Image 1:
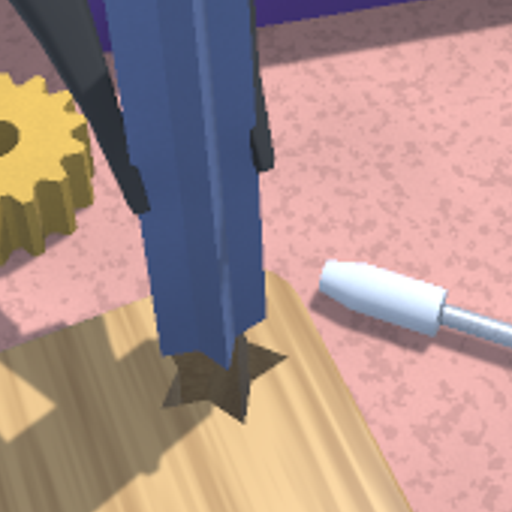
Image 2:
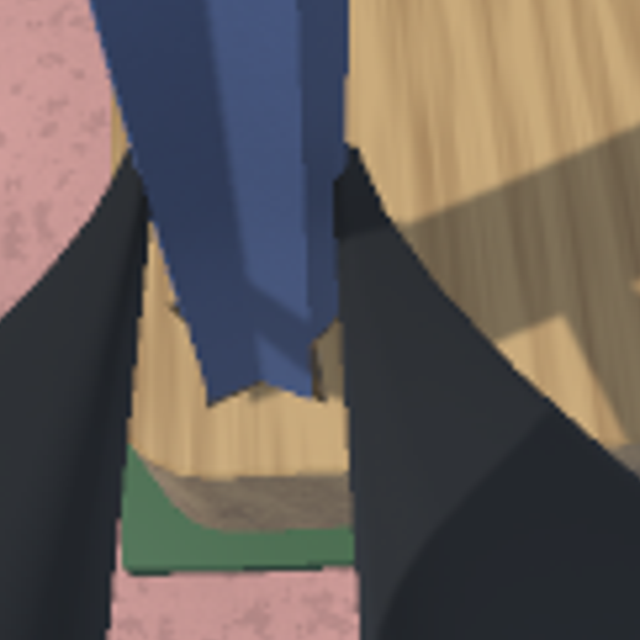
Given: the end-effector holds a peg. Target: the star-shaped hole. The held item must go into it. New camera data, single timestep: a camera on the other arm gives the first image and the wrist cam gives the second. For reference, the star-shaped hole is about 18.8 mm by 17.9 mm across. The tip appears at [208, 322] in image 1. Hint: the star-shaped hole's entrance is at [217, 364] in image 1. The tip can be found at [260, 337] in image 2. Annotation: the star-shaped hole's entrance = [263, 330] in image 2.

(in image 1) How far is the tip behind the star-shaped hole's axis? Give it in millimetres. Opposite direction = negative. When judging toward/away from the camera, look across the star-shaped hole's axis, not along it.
+2

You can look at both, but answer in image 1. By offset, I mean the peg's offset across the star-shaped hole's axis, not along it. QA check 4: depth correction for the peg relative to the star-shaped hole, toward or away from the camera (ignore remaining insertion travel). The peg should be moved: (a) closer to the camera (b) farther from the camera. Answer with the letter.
a

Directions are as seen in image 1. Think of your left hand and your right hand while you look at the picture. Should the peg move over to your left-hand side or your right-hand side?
It should move over to the right-hand side.

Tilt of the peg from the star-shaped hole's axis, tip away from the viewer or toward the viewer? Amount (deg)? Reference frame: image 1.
0°

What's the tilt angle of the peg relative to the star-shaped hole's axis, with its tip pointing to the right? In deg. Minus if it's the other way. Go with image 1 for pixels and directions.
+1
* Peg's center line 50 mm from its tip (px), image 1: [180, 62]
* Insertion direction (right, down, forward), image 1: [-0.01, 0.77, 0.64]
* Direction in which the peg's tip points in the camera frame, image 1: [0.01, 0.76, 0.65]
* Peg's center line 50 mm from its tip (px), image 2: [232, 146]
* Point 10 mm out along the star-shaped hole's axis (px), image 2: [257, 303]
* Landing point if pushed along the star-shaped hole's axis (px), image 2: [264, 353]
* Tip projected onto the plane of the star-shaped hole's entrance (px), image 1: [211, 350]

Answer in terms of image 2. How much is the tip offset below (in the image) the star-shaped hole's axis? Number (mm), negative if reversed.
+2
